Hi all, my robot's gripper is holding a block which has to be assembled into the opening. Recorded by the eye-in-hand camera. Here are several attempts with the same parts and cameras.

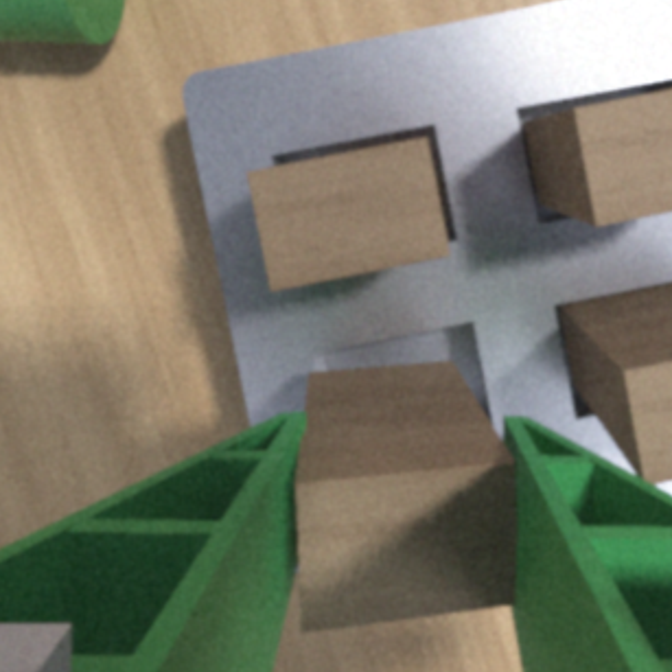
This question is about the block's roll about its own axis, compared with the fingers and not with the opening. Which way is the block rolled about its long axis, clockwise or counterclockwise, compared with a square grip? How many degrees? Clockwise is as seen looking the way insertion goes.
counterclockwise, 4°
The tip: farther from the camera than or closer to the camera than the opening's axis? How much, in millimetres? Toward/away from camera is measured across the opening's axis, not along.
farther, 0.8 mm
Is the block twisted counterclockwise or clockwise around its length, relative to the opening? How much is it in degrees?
clockwise, 9°
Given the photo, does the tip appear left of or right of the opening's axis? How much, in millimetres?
left, 3.1 mm
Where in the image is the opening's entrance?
x=404, y=395
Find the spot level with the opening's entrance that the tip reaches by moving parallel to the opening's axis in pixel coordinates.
x=385, y=399

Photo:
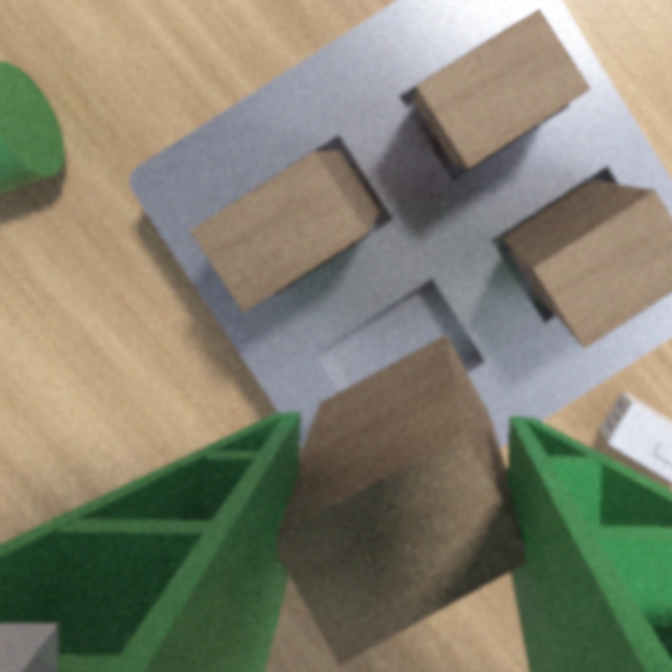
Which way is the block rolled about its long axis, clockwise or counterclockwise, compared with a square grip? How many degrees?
counterclockwise, 30°
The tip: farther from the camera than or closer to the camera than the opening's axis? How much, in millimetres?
farther, 0.1 mm
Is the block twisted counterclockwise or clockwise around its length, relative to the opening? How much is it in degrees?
clockwise, 4°
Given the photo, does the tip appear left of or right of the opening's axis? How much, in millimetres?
right, 1.3 mm
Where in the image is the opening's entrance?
x=400, y=357
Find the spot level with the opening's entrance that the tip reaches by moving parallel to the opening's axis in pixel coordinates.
x=407, y=358

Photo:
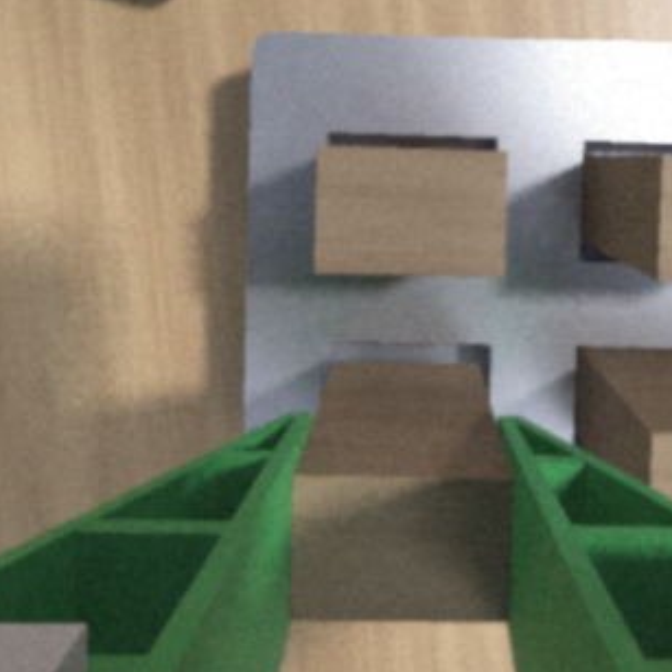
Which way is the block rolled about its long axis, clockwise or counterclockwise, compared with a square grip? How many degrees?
0°
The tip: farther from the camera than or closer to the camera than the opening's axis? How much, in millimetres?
0.0 mm
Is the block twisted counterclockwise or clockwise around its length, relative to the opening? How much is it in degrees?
0°
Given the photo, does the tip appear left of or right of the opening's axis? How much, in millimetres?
0.0 mm
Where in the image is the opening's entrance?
x=405, y=403
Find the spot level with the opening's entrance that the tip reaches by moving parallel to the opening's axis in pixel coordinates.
x=405, y=403
